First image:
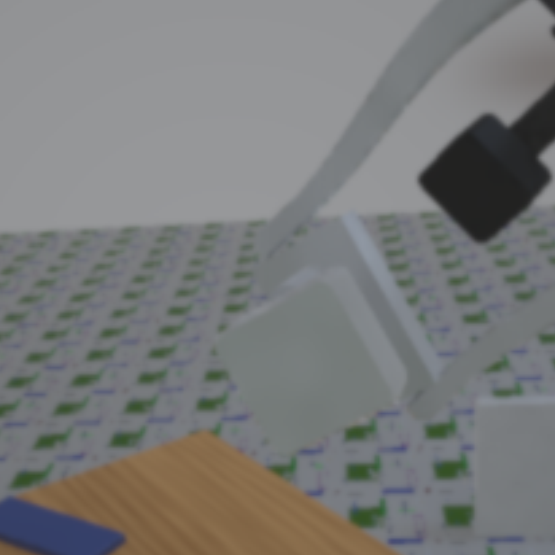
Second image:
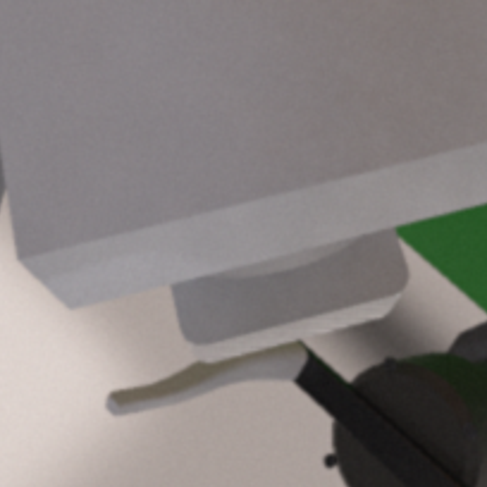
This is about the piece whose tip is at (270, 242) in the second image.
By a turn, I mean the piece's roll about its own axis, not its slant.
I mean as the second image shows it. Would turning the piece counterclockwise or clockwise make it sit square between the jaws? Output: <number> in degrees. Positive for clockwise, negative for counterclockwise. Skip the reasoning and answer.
15

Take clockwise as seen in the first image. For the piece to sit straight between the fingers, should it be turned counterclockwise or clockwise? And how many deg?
Counterclockwise, 15 degrees

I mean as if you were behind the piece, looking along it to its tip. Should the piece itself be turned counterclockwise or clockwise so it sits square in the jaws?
Clockwise
